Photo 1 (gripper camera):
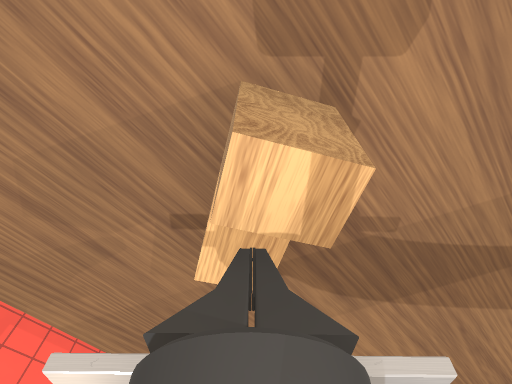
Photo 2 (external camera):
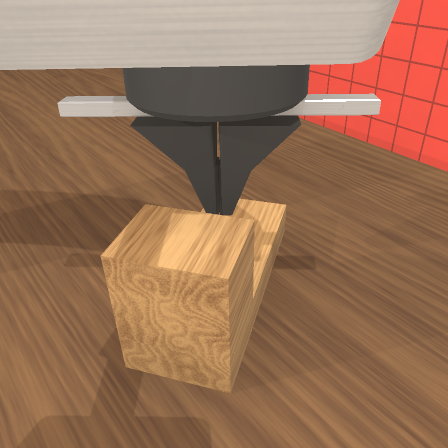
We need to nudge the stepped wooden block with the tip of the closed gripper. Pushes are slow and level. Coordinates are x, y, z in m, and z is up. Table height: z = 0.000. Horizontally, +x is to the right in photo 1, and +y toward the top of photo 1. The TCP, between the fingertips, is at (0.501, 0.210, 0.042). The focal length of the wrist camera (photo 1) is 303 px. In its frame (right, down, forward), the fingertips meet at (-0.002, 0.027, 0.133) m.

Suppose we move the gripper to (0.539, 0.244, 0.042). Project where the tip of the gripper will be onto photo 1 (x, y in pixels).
(352, 188)

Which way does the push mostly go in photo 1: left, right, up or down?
right

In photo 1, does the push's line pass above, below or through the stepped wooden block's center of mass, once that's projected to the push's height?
Below it

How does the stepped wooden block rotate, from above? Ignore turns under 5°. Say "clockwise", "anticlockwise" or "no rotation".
anticlockwise

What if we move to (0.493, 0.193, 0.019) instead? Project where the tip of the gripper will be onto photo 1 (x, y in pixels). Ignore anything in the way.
(237, 245)
